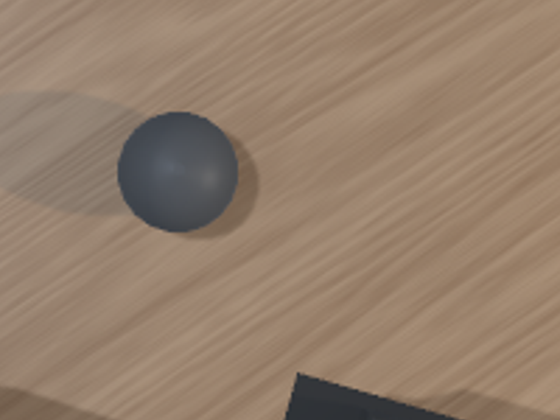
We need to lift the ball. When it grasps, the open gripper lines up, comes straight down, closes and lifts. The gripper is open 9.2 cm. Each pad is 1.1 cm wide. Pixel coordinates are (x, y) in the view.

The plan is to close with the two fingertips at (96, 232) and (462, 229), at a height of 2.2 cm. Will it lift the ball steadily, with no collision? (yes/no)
no
